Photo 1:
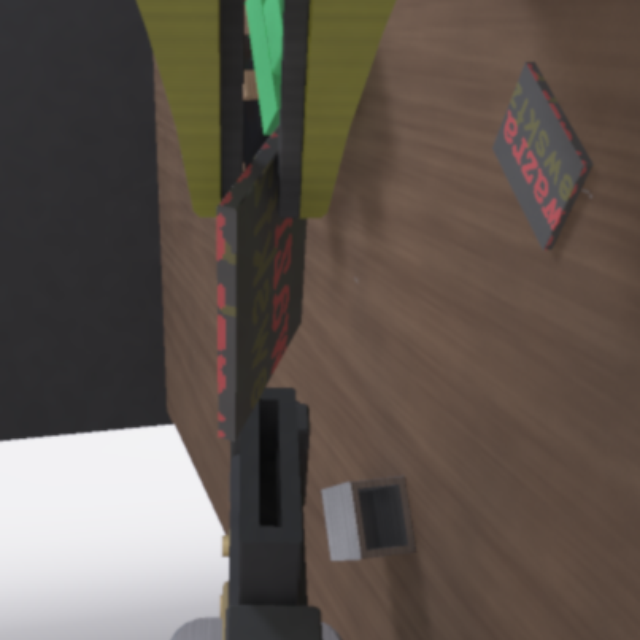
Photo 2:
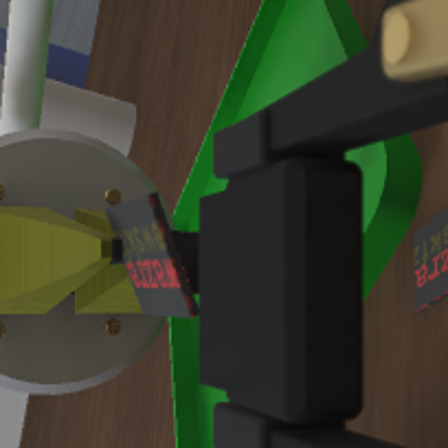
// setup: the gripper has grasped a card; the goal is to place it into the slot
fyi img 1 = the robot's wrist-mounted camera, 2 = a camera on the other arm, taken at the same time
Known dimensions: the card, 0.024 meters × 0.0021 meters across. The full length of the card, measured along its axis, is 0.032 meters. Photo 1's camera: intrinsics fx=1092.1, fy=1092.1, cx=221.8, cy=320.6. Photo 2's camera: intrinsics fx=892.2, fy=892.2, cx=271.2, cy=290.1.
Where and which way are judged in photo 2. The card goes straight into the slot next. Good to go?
Not yet. Roll the card 20.7° counterclockwise, as seen from its tail end. Shift the card 6.6 mm down in the image and 1.0 mm farther from the camera. Then slide it straight in.

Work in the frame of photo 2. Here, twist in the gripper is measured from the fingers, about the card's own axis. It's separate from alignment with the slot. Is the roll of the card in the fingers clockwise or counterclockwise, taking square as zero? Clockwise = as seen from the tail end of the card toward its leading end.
clockwise
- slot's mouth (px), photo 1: (269, 458)
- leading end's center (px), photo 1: (262, 377)
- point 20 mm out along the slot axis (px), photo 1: (273, 350)
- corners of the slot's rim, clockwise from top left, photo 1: (258, 398), (278, 399), (281, 526), (259, 526)
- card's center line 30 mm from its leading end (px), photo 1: (268, 167)
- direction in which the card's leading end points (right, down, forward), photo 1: [0.00, 0.78, 0.62]
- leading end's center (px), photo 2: (174, 255)
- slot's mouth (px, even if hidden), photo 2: (222, 290)
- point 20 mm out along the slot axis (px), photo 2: (183, 290)
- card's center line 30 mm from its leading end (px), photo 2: (130, 260)
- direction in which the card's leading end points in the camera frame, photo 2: [0.41, 0.00, -0.91]
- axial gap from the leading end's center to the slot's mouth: 21.0 mm
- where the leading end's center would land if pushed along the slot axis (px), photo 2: (214, 250)
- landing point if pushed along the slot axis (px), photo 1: (259, 493)
